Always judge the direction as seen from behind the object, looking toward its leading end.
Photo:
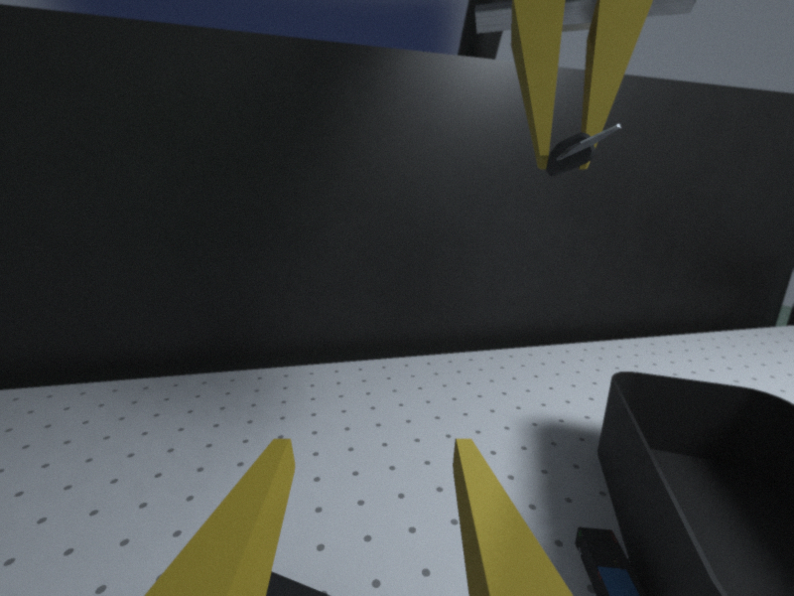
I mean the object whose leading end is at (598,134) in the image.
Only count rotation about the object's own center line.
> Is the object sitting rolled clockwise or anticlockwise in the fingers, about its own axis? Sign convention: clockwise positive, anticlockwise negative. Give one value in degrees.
26
